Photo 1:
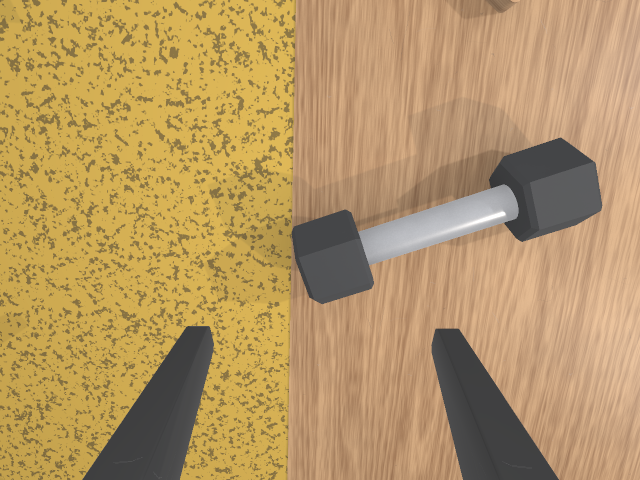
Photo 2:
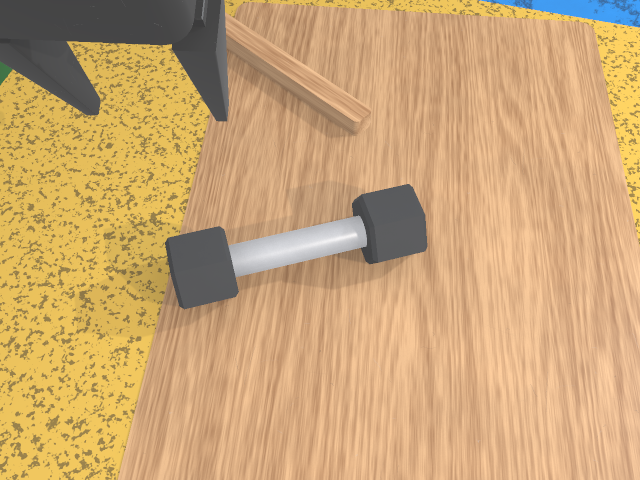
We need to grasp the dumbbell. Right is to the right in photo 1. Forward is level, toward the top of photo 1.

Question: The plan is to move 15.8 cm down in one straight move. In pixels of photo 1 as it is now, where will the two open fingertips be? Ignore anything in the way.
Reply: [276, 226] and [369, 227]

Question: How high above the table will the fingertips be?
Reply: 0.9 cm

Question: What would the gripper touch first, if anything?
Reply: The dumbbell

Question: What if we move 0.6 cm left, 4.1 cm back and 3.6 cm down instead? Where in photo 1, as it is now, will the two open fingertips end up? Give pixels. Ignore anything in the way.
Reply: [229, 382] and [386, 383]

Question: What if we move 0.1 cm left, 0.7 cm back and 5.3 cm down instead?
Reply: [244, 290] and [394, 291]
